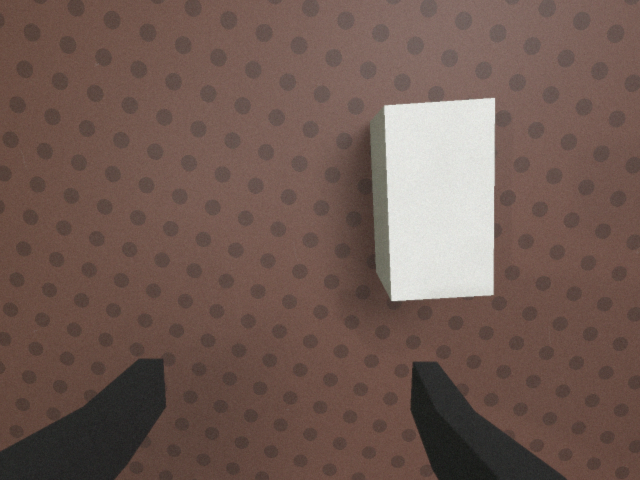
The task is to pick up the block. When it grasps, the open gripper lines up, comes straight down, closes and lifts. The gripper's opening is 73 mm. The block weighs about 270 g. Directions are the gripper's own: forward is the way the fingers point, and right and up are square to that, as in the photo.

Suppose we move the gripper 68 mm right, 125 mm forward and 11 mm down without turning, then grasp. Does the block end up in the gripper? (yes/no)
no

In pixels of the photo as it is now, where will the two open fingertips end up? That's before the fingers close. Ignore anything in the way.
(357, 293) and (477, 295)

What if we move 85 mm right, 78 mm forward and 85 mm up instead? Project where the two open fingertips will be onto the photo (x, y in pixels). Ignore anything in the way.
(409, 122) and (571, 123)

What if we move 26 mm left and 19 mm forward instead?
(110, 354) and (323, 356)

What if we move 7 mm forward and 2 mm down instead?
(173, 376) and (406, 379)
